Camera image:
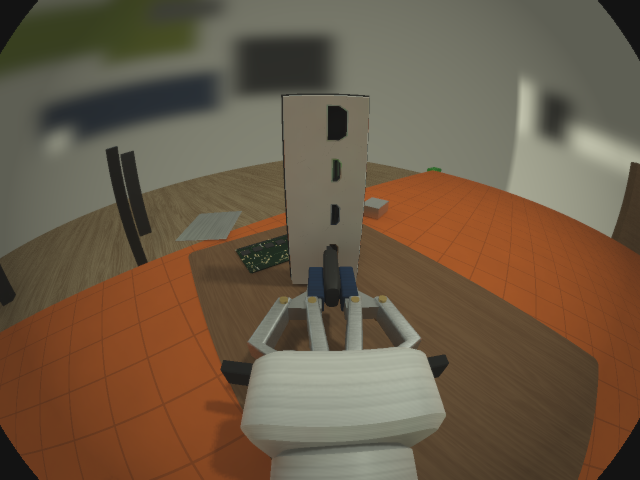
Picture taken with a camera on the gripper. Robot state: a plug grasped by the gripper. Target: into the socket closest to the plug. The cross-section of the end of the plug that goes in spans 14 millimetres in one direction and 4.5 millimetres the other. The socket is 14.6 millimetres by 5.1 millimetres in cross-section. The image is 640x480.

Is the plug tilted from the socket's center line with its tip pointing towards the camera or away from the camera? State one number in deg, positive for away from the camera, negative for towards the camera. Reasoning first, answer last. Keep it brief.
If it were straight, the plug would be seen about 32° from end-on
It's seen about 32° from end-on
Its back end leans 32 - 32 = 0°
Final answer: 0
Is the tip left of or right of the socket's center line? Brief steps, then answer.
Tip at [329, 254], socket at [333, 252]
Gap along the axis ≈ 6.9 mm
Pushed straight in, it lands at [329, 249]
Its miss has a component of 4.5 px left
Scale that way ≈ 1.3 px/mm
Offset = 4.5 / 1.3 = 3.5 mm
Final answer: left
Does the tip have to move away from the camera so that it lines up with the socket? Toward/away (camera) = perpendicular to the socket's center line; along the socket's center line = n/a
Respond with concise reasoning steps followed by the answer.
Tip at [329, 254], socket at [333, 252]
Gap along the axis ≈ 6.9 mm
Pushed straight in, it lands at [329, 249]
Its miss has a component of 4.1 px towards the camera
Scale that way ≈ 1.11 px/mm
Offset = 4.1 / 1.11 = 3.7 mm
Final answer: yes
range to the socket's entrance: 17.8 cm
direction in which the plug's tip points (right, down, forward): [0.00, -0.47, 0.88]
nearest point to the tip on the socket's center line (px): [334, 257]
